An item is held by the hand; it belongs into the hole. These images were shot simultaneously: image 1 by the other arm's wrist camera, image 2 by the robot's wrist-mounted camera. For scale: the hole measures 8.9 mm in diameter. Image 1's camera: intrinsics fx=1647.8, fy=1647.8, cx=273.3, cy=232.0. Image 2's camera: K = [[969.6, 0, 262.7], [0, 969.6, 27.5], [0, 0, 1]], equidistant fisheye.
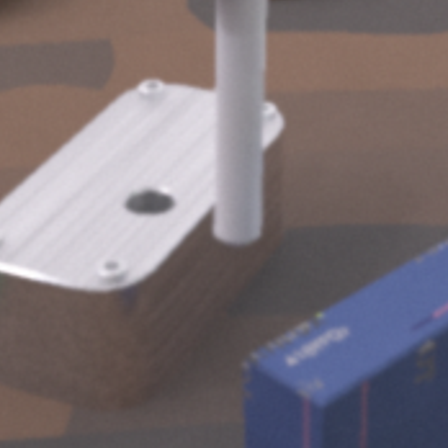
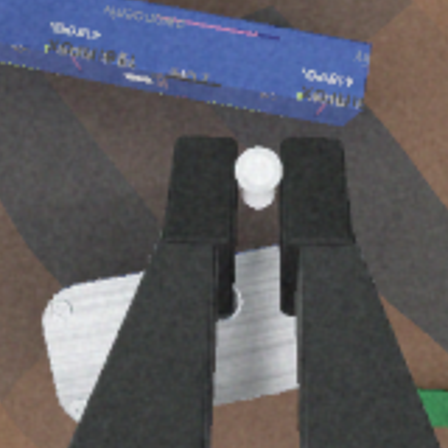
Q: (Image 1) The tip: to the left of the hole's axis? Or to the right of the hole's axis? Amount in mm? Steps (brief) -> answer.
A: Tip at (237, 238), hole at (150, 200)
Gap along the axis ≈ 5.9 mm
Pushed straight in, it lands at (237, 268)
Its miss has a component of 84.9 px to the right
Scale that way ≈ 5.83 px/mm
Offset = 84.9 / 5.83 = 14.6 mm
Answer: right, 14.6 mm

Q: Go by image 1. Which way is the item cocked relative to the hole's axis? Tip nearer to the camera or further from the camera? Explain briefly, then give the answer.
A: Tip at (237, 238)
30 mm back along its center line: (240, 69)
If it were straight, that would be at (233, 74)
The difference has a component of 5.4 px further from the camera
At about 2.9 px/mm, that's 5.4 / 2.9 = 1.9 mm
Its back end leans asin(1.9 / 30) = 4° that way, so its tip points nearer to the camera
Answer: nearer

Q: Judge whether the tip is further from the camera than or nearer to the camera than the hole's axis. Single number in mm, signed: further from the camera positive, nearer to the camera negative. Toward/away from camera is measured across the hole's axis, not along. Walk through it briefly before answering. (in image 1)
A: Tip at (237, 238), hole at (150, 200)
Gap along the axis ≈ 5.9 mm
Pushed straight in, it lands at (237, 268)
Its miss has a component of 70.7 px nearer to the camera
Scale that way ≈ 3.09 px/mm
Offset = 70.7 / 3.09 = 22.9 mm
Answer: -22.9
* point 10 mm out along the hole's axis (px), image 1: (147, 151)
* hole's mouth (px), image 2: (220, 301)
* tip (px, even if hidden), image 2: (258, 192)
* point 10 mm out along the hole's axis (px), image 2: (222, 303)
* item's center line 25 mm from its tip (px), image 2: (258, 185)
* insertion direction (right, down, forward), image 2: [-0.08, 0.23, 0.97]
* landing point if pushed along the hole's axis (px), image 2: (256, 193)

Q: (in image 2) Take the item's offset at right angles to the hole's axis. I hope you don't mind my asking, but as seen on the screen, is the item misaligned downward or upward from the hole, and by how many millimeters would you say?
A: Upward, 25.8 mm

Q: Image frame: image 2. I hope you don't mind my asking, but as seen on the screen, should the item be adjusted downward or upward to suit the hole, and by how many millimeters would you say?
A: Downward, 25.8 mm

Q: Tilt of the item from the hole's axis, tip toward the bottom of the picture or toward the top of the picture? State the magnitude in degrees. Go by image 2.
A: up, 1°

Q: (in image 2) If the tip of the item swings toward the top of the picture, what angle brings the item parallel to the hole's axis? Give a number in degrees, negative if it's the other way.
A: -1
